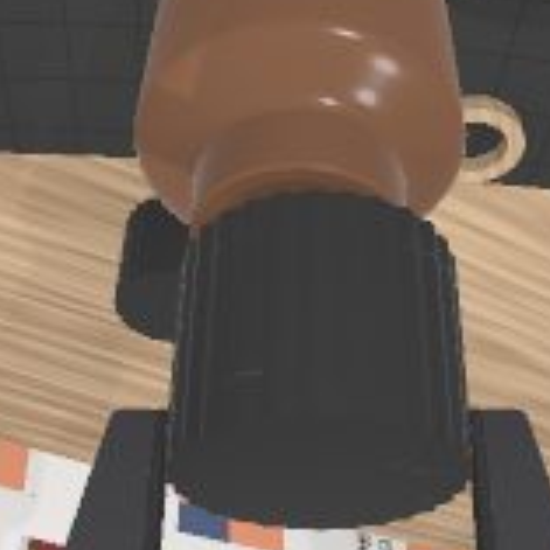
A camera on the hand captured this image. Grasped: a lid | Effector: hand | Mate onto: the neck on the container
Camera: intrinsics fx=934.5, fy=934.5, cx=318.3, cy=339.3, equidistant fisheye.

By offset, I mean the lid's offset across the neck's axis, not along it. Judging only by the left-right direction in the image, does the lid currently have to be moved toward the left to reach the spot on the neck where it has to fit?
Yes
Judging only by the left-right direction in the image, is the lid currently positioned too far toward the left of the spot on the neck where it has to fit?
No
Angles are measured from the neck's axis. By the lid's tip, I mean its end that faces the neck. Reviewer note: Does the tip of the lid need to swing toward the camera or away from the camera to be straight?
The tip needs to swing 3° away from the camera.
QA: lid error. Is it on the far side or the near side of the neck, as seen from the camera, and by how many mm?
Near side, 2 mm
